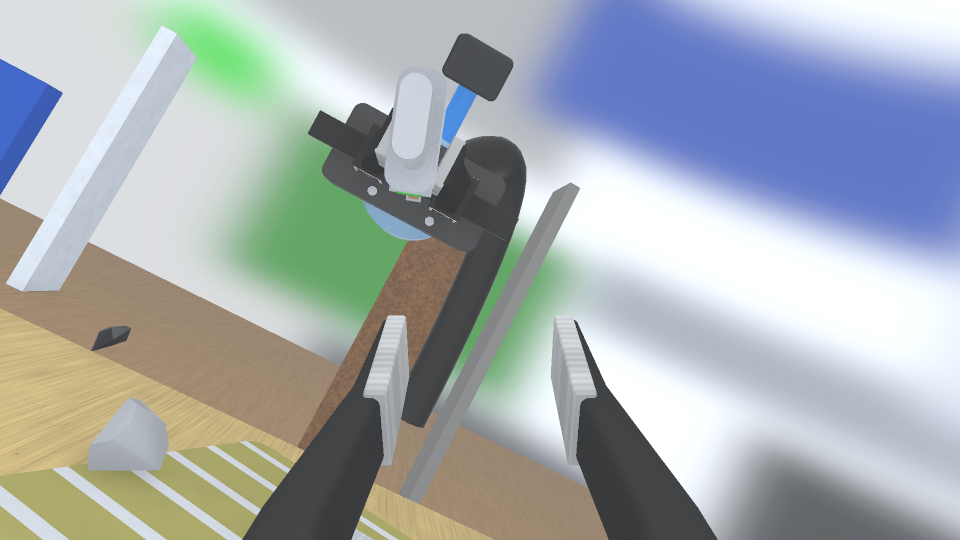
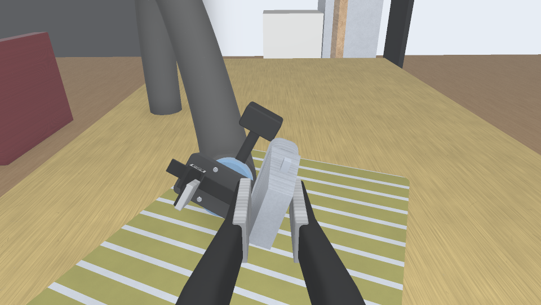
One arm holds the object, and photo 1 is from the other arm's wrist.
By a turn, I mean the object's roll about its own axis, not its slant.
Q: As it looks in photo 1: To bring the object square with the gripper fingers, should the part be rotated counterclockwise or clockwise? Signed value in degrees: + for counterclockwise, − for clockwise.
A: -19.3
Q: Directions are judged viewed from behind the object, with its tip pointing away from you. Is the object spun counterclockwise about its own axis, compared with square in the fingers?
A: No
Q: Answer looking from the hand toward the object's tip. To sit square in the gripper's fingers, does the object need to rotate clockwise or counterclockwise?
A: Counterclockwise
